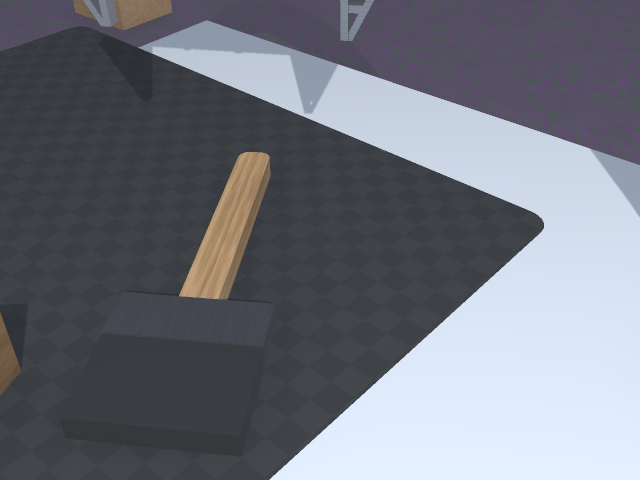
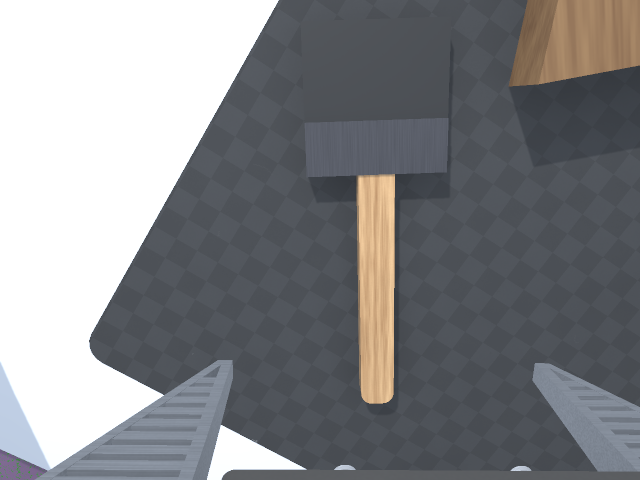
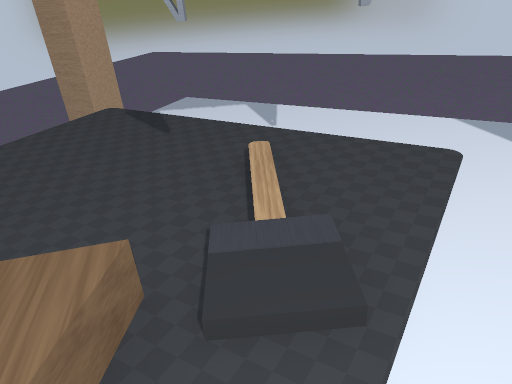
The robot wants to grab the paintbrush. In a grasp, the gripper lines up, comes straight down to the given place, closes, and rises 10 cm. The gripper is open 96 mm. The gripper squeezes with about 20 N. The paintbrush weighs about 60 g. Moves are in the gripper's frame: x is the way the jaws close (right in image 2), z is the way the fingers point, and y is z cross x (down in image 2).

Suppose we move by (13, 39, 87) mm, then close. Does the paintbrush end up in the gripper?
No
